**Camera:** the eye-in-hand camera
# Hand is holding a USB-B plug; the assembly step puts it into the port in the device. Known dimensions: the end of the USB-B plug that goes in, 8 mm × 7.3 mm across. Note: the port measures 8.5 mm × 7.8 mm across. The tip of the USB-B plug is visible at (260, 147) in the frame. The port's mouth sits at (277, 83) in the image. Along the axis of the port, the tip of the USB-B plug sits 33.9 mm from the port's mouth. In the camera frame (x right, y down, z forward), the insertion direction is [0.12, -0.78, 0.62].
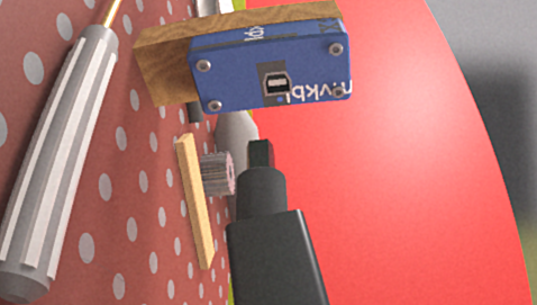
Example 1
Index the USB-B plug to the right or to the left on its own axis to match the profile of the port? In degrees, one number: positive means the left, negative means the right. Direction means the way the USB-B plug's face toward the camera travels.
0
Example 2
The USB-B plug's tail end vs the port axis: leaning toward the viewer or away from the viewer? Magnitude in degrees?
Away, 8°
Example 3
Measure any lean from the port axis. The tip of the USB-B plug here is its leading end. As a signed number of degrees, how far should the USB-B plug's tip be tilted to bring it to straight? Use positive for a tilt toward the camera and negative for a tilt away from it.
-8°
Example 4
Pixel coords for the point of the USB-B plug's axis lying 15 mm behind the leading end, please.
(261, 187)
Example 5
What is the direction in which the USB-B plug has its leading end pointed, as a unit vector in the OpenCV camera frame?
[0.07, -0.86, 0.51]
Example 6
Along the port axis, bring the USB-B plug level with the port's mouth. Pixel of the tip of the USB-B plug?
(259, 86)
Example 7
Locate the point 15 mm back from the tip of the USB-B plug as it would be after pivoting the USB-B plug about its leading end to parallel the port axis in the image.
(260, 183)
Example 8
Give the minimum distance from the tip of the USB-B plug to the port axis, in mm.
6.7 mm
